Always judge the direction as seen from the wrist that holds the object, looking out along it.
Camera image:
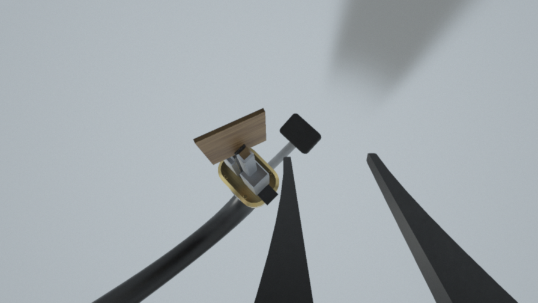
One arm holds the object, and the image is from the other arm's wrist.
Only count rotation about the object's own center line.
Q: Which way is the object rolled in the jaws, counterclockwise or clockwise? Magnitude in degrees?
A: 18.7° counterclockwise
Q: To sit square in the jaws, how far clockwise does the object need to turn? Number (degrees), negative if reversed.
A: +18.7
